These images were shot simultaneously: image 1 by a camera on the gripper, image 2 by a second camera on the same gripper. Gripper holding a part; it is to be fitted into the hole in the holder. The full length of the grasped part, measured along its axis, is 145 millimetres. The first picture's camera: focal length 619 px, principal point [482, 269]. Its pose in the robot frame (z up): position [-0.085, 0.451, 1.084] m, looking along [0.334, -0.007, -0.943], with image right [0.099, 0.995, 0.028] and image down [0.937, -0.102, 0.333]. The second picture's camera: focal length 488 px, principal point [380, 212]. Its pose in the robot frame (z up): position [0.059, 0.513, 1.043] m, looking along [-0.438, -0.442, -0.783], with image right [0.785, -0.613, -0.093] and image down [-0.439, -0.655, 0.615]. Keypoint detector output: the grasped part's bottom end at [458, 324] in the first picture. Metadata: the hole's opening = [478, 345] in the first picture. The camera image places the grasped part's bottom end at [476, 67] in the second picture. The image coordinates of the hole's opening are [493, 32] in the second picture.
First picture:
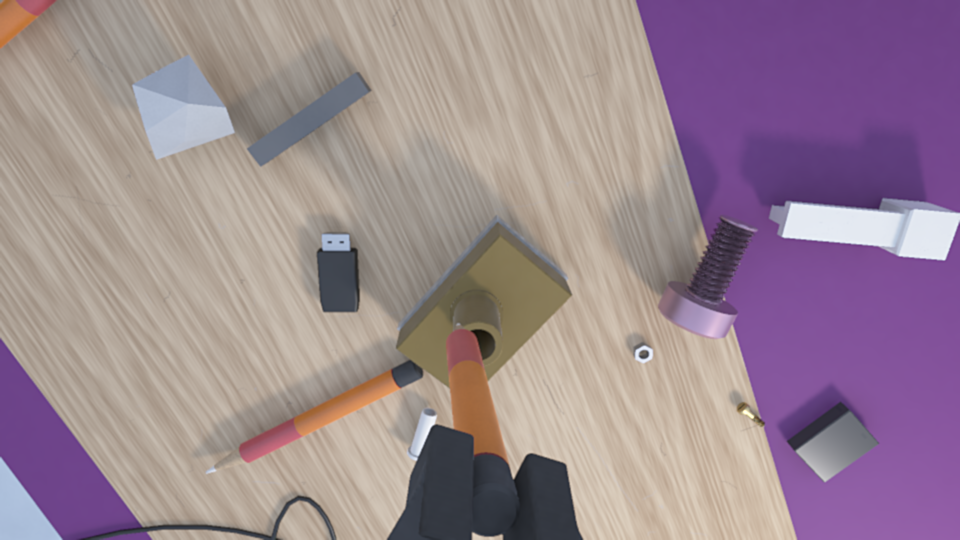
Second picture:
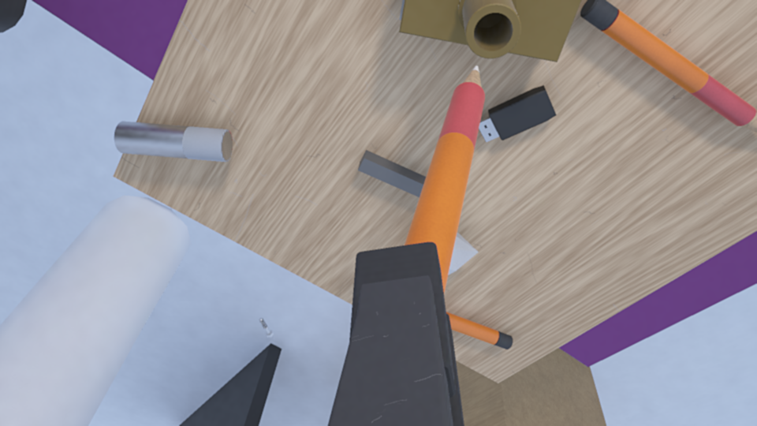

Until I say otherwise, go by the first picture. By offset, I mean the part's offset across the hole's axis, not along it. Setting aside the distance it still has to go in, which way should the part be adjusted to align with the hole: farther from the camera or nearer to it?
Farther
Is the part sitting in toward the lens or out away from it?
in
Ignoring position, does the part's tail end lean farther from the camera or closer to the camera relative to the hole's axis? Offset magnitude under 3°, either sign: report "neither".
Closer
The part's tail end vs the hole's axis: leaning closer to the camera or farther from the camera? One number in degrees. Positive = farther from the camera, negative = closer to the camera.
-9
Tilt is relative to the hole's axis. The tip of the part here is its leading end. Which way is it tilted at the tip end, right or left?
left
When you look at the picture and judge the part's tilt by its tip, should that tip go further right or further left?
The tip should go further right.
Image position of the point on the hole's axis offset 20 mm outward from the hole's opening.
[479, 366]
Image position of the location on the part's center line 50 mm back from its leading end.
[464, 362]
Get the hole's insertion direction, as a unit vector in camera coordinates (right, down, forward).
[-0.03, -0.33, 0.94]
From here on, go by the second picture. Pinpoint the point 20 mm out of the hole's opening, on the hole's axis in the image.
[497, 49]
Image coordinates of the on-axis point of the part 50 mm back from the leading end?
[461, 124]
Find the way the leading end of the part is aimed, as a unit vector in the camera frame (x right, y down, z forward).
[0.25, -0.62, 0.74]
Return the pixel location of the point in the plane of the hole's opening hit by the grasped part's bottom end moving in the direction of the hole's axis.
[476, 63]
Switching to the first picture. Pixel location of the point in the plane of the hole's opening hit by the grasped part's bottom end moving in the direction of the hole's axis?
[458, 321]
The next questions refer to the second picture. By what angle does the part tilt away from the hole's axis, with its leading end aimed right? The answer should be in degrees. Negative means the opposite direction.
+10
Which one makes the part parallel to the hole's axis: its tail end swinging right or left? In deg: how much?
Right, 10°
